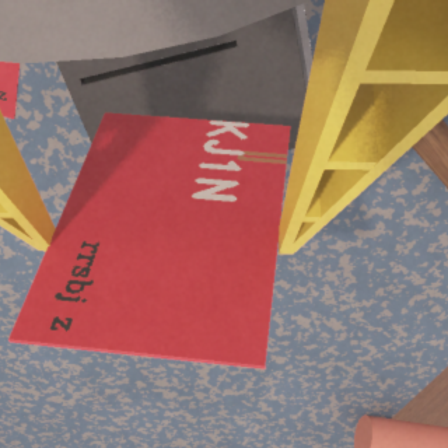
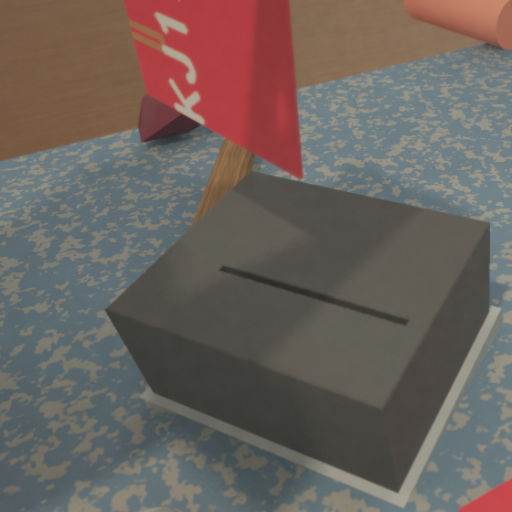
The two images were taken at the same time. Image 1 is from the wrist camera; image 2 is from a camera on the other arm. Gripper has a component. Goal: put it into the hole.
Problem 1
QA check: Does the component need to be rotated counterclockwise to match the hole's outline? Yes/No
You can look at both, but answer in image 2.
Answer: Yes
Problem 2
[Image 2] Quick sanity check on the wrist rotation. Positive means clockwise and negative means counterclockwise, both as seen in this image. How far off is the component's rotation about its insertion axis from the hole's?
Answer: 15°
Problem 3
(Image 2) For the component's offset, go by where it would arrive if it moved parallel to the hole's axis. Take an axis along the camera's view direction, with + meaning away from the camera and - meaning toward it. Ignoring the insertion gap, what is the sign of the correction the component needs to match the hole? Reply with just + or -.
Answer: -
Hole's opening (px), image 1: [156, 63]
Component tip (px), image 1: [196, 120]
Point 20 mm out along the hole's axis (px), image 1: [148, 89]
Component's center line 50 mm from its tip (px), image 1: [165, 237]
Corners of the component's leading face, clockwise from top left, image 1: [109, 112], [285, 125], [285, 128], [110, 115]
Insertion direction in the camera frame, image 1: [0.06, -0.71, 0.71]
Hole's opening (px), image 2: [307, 292]
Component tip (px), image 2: [218, 132]
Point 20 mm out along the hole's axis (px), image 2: [291, 231]
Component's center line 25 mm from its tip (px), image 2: [197, 17]
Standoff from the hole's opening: 40.8 mm
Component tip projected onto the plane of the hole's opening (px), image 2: [261, 268]
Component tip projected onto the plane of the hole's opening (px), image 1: [206, 62]
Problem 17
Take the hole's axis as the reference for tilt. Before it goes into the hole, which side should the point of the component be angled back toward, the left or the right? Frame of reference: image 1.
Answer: It should be angled back toward the left.
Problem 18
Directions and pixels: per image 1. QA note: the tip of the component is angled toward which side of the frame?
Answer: Right
